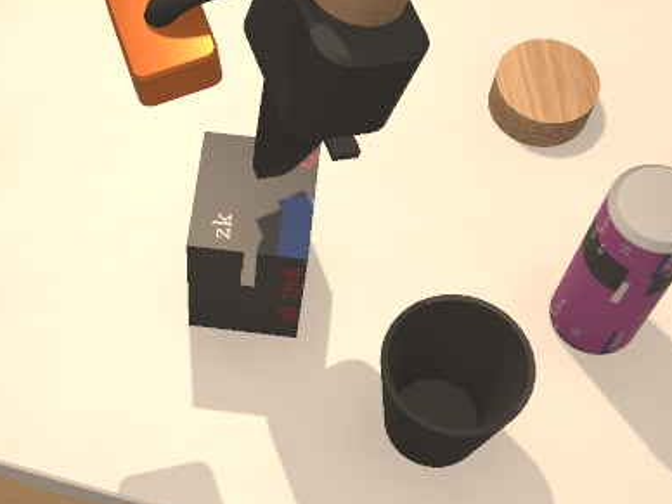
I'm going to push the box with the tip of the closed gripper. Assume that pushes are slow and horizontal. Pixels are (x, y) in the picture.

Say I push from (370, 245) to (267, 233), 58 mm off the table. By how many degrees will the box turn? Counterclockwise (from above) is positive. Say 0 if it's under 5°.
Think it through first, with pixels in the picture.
In the picture, it goes mostly left.
The center of mass is at (252, 238). Projected to the push's height, it's at (252, 230).
The push's line passes through the center of mass.
Pushing left, through the center of mass, slides it with almost no turn.
Answer: 0
